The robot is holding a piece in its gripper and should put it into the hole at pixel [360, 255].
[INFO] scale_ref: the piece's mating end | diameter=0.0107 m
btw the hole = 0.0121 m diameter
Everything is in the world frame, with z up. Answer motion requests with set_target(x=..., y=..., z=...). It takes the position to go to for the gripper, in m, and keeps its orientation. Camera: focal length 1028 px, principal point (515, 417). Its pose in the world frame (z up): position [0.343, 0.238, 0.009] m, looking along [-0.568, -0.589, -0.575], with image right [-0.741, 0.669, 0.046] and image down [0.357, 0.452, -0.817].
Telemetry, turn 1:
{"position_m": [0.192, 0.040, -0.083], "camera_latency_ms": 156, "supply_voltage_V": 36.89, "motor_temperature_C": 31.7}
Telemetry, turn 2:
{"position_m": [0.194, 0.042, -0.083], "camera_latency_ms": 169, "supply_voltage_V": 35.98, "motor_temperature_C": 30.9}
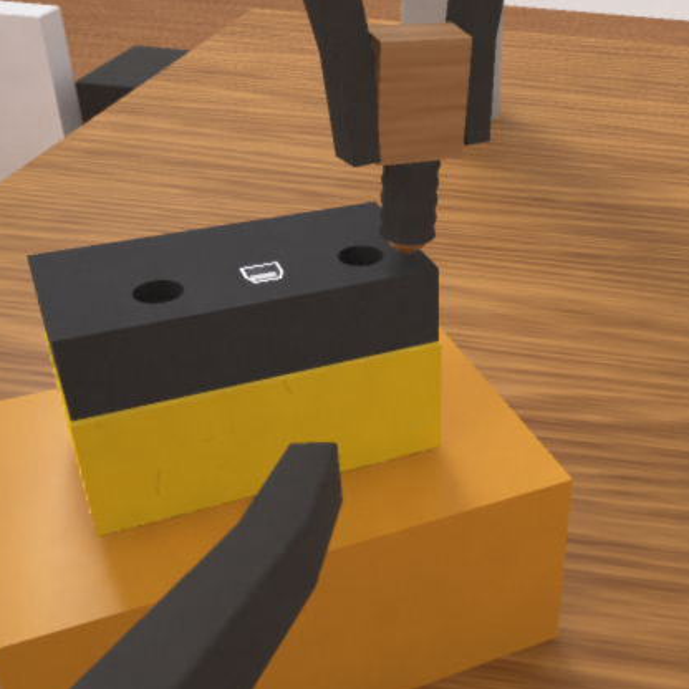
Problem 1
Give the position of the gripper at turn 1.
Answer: [0.192, 0.040, -0.083]

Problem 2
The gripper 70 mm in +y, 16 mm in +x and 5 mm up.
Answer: set_target(x=0.210, y=0.112, z=-0.078)

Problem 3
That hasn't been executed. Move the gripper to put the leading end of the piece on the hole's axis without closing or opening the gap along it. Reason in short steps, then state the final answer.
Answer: Now at [0.194, 0.042, -0.083]
Move by [0.010, -0.007, 0.000]
x: 0.194 + 0.010 = 0.204
y: 0.042 - 0.007 = 0.035
z: -0.083 + 0.000 = -0.083
So: set_target(x=0.204, y=0.035, z=-0.083)
